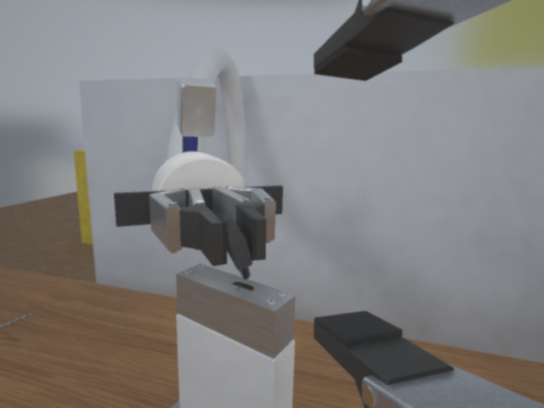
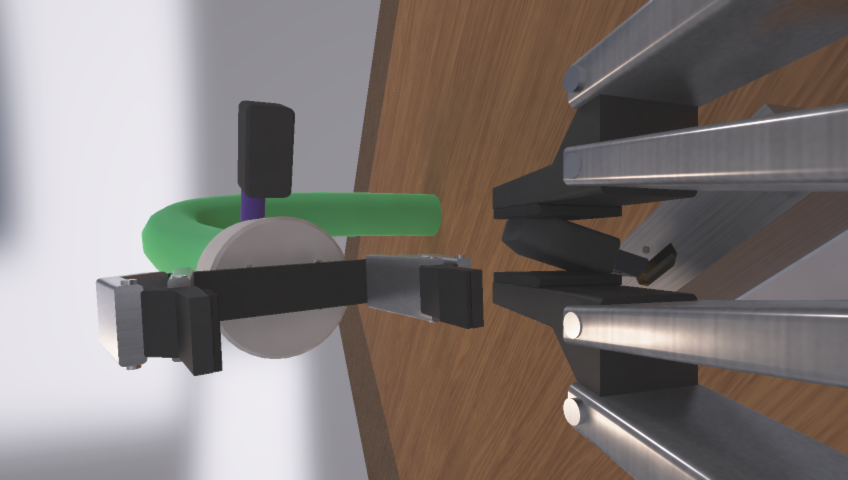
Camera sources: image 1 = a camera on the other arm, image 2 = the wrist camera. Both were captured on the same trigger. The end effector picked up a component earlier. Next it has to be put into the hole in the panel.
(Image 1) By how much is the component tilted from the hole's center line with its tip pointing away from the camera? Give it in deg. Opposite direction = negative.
16
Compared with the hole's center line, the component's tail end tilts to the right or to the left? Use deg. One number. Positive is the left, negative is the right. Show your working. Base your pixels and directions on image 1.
Tip at (243, 271)
30 mm back along its center line: (230, 226)
If it were straight, that would be at (244, 218)
The difference has a component of 13.4 px to the left
At about 1.92 px/mm, that's 13.4 / 1.92 = 7.0 mm
Its tail end leans asin(7.0 / 30) = 13° that way, so its tip points to the right
Answer: 13
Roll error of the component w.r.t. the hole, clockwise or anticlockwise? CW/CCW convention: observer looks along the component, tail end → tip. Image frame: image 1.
clockwise
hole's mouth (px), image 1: (243, 285)
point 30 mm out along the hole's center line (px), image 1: (244, 234)
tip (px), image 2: (629, 268)
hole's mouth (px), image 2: (656, 267)
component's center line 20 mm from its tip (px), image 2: (555, 243)
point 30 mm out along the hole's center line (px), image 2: (554, 269)
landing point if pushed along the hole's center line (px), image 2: (656, 267)
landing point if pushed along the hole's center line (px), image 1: (243, 285)
